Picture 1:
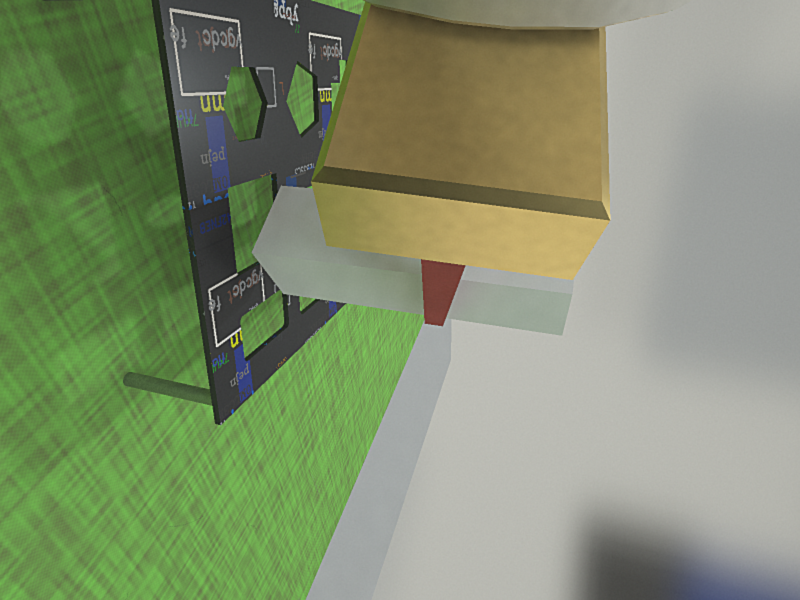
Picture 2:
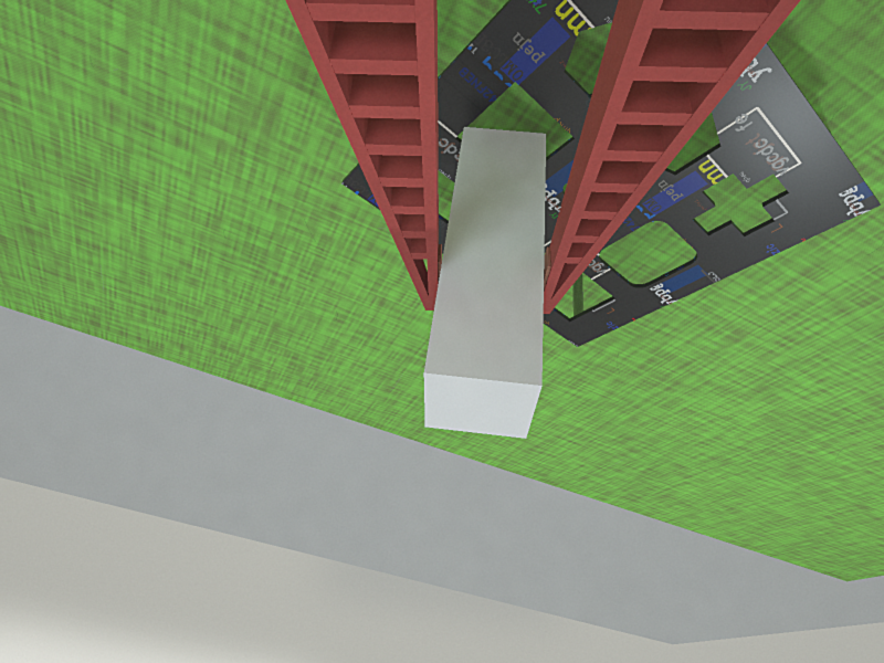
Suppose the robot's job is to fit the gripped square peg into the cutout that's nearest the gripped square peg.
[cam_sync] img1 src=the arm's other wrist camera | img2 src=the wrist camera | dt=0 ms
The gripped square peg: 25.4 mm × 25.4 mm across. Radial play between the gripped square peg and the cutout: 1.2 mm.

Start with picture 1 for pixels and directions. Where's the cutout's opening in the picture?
(257, 222)
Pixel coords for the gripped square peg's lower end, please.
(282, 241)
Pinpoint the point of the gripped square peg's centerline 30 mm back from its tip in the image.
(368, 251)
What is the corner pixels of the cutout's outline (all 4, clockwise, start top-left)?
(227, 188), (276, 172), (282, 250), (237, 276)
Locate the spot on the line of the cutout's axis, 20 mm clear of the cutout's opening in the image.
(313, 229)
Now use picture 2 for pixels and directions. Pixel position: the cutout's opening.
(514, 138)
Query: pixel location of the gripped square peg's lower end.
(500, 164)
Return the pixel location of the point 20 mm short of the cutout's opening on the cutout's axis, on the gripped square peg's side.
(510, 177)
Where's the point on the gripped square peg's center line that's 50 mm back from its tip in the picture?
(490, 277)
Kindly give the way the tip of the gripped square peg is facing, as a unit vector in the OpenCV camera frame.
[0.12, -0.80, 0.59]
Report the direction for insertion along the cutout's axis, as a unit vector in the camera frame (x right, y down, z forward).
[0.12, -0.80, 0.59]
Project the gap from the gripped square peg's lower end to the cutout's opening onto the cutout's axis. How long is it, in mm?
8.5 mm
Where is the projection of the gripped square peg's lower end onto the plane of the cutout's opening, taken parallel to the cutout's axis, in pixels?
(502, 148)
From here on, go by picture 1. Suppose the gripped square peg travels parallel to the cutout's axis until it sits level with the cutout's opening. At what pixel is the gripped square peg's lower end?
(259, 238)
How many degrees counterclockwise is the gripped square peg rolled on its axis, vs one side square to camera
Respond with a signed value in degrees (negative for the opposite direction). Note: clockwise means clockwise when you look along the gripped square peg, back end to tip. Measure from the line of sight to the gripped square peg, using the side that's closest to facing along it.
-31.1
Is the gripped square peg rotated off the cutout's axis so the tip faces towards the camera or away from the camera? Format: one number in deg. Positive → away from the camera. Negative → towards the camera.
-0.3
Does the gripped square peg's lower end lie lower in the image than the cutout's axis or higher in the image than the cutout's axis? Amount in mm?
Lower, 5.1 mm
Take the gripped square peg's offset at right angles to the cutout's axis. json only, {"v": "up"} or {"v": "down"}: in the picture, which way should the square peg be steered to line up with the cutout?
{"v": "up"}
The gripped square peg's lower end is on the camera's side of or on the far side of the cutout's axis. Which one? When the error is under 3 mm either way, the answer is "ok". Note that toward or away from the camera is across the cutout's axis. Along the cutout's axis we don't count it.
ok
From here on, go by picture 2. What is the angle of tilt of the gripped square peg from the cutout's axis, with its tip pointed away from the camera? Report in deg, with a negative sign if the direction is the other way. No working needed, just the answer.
-0.2
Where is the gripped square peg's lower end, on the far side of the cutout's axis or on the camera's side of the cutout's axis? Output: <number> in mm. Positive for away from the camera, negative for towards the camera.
4.1
